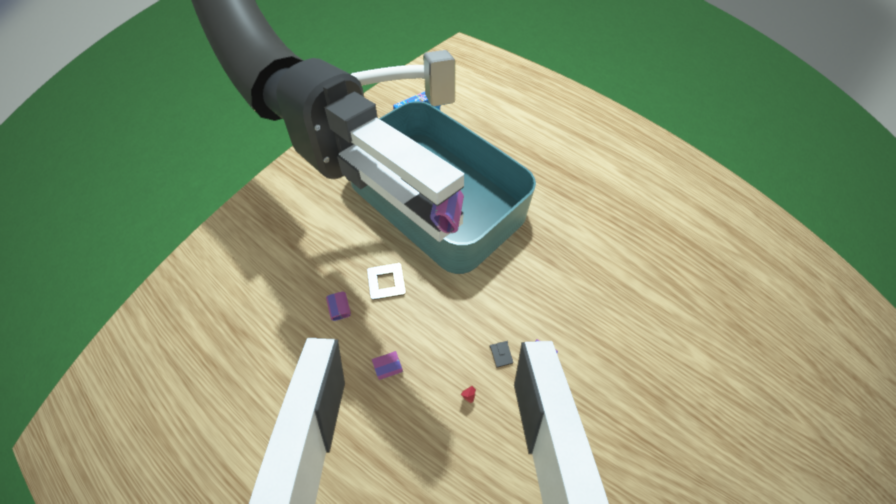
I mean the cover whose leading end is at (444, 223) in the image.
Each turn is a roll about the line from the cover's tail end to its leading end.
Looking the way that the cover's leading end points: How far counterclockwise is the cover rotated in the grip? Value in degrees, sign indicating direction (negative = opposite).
-24.0

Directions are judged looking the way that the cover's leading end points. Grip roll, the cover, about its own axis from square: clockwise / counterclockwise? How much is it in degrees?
Clockwise, 24.0°

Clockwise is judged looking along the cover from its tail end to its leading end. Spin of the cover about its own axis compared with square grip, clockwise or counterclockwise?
Clockwise

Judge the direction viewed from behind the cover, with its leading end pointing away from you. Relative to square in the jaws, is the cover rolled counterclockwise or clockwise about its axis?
Clockwise
